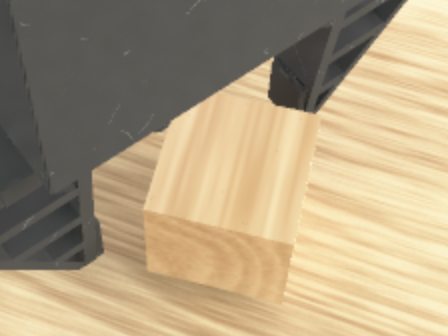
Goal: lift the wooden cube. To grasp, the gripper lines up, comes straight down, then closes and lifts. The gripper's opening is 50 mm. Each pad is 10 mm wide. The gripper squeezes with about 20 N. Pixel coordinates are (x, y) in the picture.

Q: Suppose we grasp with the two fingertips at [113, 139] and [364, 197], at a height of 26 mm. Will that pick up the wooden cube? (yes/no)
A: yes
